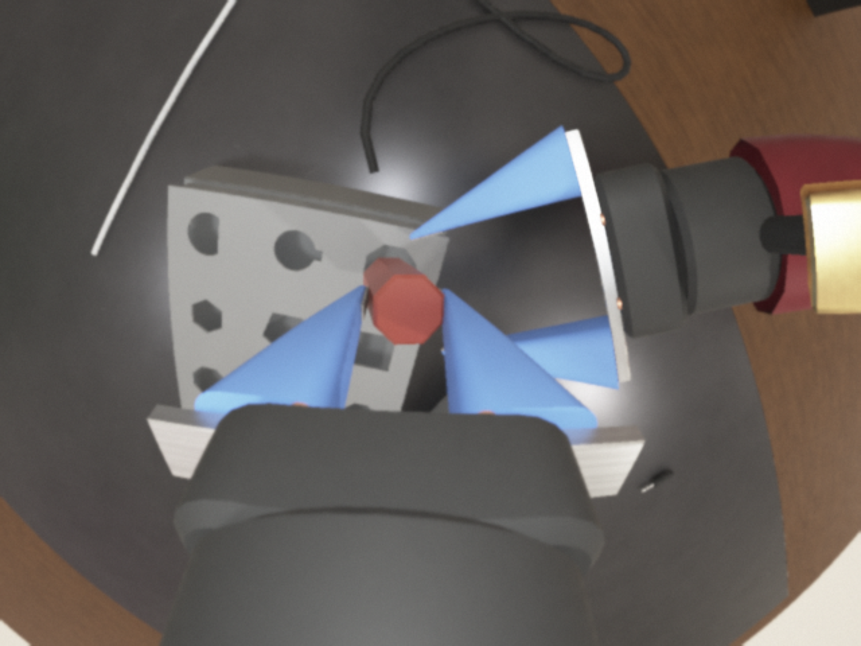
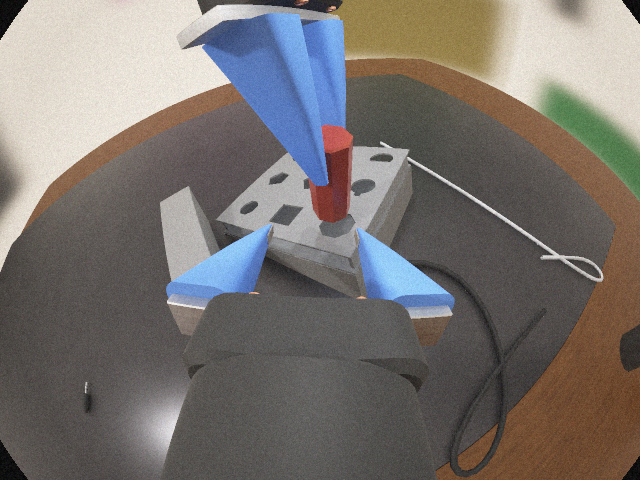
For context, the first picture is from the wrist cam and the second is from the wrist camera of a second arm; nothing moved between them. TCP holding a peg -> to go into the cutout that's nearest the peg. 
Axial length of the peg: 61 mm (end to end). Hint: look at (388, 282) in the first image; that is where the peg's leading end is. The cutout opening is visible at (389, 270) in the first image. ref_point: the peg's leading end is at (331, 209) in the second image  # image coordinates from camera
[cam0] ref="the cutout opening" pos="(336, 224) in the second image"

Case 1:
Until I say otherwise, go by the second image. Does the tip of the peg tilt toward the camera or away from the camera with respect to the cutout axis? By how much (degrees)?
away, 16°

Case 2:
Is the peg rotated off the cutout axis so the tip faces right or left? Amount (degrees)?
left, 9°

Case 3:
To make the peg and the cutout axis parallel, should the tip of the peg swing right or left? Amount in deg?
right, 9°
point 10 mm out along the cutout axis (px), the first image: (388, 278)
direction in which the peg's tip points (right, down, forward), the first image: [-0.20, -0.22, 0.96]
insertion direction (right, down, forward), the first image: [-0.03, -0.47, 0.88]
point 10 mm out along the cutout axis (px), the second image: (333, 214)
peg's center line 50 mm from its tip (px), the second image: (328, 152)
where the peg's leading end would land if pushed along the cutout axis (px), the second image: (336, 224)
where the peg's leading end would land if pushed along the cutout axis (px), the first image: (389, 270)

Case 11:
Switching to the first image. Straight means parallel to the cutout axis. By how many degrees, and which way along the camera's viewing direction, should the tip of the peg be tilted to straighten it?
17° toward the camera

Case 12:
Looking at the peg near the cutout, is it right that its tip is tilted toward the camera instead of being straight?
No
